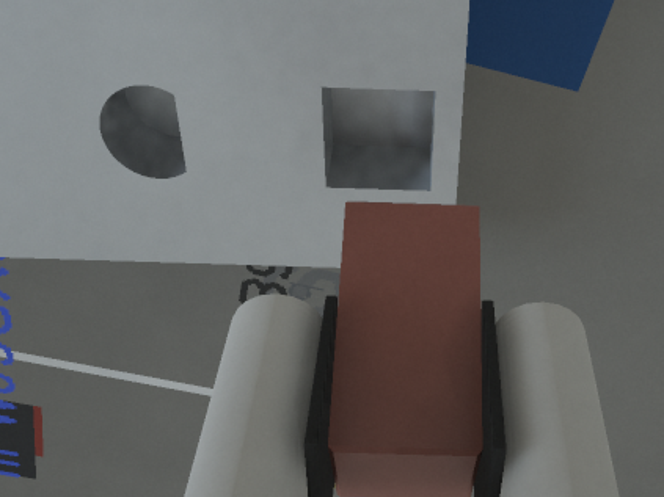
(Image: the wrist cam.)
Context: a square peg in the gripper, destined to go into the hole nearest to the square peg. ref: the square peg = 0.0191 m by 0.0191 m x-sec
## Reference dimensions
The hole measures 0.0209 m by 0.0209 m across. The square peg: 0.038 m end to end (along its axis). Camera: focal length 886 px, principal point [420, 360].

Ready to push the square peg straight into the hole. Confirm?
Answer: No. Tilt the square peg's back end 22 deg closer to the camera, pivoting on its leading end. Move the square peg 6.6 mm left and 5.6 mm farther from the camera. Then push it straight in.

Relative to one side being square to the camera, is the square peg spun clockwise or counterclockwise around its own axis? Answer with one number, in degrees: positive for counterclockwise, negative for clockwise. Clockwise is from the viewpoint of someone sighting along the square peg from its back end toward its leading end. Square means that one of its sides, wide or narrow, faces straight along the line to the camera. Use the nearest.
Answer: 0
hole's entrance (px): [378, 141]
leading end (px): [411, 238]
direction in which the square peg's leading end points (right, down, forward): [0.02, -0.89, 0.45]
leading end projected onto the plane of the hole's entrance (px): [415, 116]
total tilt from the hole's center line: 22 deg
